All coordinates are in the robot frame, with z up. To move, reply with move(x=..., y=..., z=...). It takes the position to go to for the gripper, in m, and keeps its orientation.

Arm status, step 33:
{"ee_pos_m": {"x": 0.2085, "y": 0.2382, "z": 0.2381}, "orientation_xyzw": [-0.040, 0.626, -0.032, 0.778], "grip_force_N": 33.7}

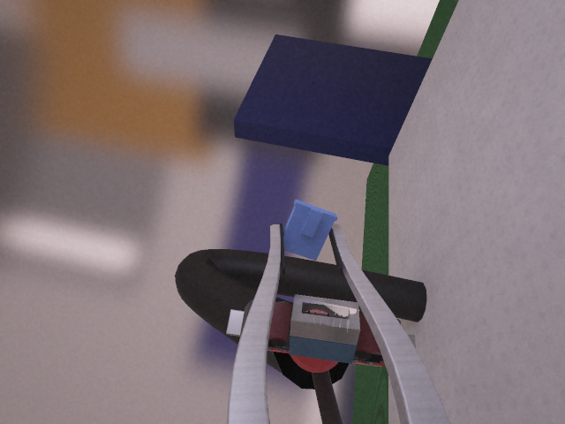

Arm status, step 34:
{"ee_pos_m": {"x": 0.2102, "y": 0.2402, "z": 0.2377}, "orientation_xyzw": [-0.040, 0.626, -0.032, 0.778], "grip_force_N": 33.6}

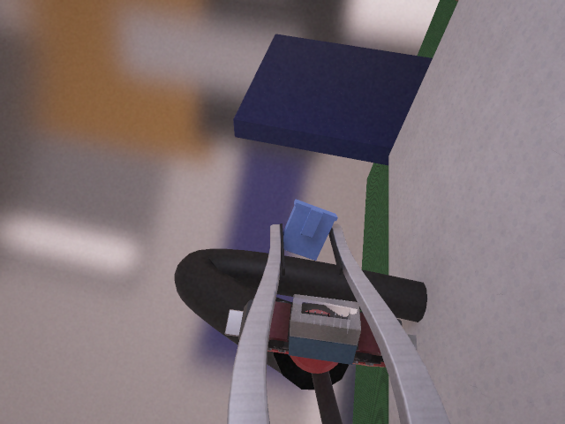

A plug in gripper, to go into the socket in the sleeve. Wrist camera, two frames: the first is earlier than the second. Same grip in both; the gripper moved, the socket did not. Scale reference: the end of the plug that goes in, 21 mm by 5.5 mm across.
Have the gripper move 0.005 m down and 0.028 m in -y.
move(x=0.2102, y=0.2122, z=0.2327)
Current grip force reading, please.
33.6 N
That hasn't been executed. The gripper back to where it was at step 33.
move(x=0.2085, y=0.2382, z=0.2381)
